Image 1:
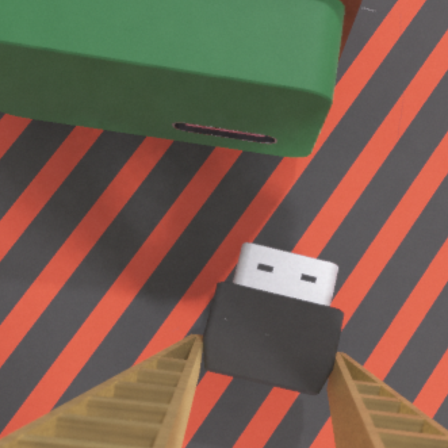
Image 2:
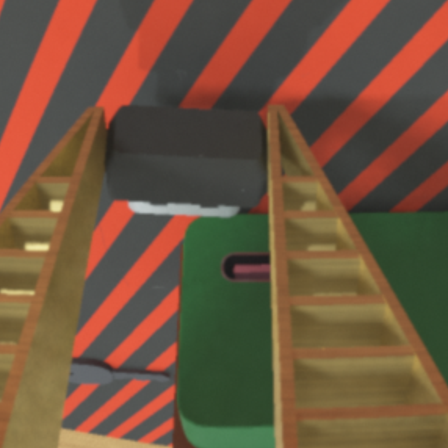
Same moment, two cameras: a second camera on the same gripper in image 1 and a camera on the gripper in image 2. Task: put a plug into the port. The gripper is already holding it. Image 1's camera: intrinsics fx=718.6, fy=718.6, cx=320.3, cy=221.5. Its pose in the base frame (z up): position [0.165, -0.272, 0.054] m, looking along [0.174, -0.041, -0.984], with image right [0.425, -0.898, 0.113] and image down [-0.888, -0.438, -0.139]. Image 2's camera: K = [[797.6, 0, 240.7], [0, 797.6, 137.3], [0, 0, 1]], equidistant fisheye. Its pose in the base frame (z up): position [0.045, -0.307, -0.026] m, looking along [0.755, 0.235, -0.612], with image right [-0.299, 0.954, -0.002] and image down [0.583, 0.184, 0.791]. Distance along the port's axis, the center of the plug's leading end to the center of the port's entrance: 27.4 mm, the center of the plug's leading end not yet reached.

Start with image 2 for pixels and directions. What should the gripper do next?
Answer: Tilt the plug's tail end 6° left and 9° away from the camera, pivoting on its leading end. Move the plug 20 mm right and 2 mm towards the camera. Then slide it straight in.
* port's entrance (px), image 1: [225, 133]
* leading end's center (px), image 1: [290, 255]
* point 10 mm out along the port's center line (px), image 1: [219, 173]
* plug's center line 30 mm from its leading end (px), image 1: [261, 379]
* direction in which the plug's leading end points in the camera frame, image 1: [0.21, -0.93, 0.31]
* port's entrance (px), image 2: [274, 266]
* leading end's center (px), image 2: [183, 201]
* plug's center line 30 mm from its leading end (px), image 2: [188, 133]
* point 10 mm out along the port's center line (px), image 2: [274, 246]
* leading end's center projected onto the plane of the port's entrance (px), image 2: [192, 263]
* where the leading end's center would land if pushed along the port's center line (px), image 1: [305, 146]

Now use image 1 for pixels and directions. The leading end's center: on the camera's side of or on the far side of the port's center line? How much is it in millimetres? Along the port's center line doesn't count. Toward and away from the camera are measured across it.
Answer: far side, 1 mm
